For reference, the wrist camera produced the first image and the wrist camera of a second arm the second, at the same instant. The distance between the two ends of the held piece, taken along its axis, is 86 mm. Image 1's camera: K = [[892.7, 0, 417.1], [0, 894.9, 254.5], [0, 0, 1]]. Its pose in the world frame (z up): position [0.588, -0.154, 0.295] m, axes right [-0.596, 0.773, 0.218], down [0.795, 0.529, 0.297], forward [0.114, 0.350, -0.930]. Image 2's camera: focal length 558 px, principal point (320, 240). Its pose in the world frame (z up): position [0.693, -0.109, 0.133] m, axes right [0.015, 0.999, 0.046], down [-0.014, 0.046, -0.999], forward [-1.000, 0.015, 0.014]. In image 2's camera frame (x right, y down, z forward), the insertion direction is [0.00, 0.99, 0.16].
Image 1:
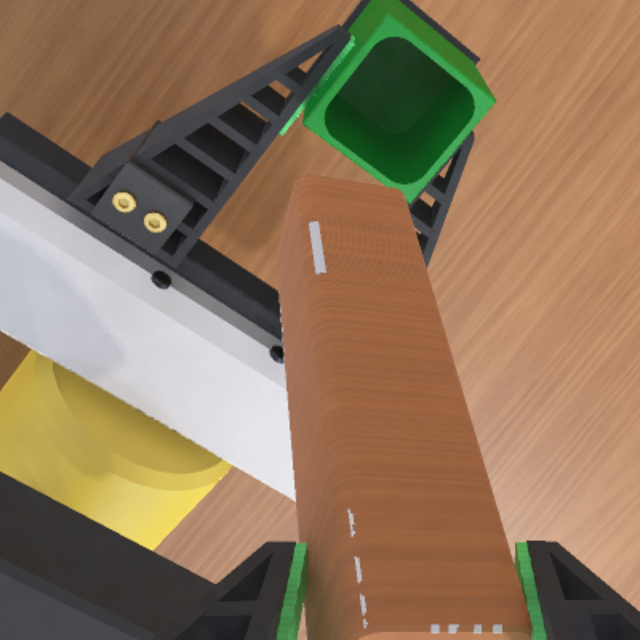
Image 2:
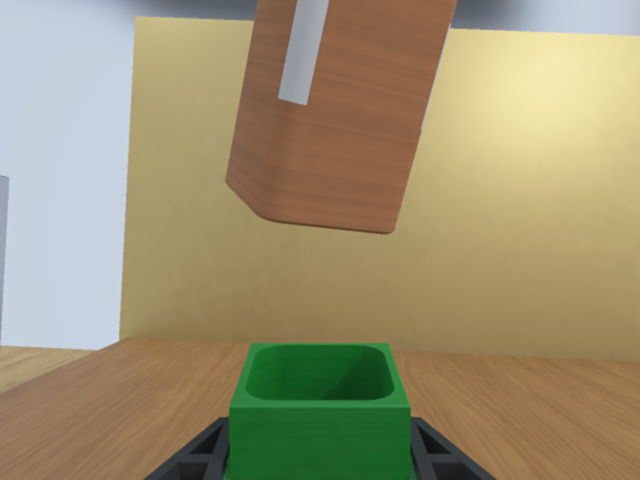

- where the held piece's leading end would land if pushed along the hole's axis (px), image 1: (341, 170)
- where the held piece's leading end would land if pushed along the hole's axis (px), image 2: (306, 414)
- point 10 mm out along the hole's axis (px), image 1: (402, 126)
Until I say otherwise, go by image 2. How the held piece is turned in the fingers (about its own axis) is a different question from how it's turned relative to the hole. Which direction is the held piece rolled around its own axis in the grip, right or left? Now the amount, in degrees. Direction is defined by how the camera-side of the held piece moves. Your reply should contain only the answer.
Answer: 16° left
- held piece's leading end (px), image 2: (305, 207)
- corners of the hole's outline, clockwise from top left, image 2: (258, 345), (381, 345), (399, 400), (240, 400)
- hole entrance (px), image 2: (320, 369)
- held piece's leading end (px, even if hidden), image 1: (340, 227)
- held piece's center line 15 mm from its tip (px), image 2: (329, 104)
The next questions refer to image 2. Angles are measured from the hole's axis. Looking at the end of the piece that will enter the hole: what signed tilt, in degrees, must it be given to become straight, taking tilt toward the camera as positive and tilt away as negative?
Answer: 7°
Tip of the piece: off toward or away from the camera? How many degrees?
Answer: Away, 7°
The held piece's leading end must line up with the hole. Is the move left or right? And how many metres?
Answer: 0.002 m right
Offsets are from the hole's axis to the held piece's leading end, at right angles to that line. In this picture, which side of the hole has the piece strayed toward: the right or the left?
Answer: It has strayed toward the left.
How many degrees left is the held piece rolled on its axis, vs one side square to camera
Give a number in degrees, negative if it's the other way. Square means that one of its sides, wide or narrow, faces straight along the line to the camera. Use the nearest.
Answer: -25
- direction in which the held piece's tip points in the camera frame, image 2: [-0.22, 0.94, 0.27]
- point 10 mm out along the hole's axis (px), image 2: (320, 317)
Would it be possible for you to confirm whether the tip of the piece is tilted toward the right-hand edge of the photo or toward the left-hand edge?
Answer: It is tilted toward the left-hand edge.
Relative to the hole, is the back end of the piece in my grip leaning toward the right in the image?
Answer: Yes
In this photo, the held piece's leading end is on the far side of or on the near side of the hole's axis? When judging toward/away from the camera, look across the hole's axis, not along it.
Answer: near side
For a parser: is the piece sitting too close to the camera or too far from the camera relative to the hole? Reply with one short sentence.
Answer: It is too close to the camera.
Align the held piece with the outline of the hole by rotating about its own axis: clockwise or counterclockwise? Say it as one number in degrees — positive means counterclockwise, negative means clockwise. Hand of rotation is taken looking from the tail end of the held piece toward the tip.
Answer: -24
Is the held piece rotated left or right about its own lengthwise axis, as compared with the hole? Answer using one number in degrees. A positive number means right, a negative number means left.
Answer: 24
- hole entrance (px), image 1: (399, 113)
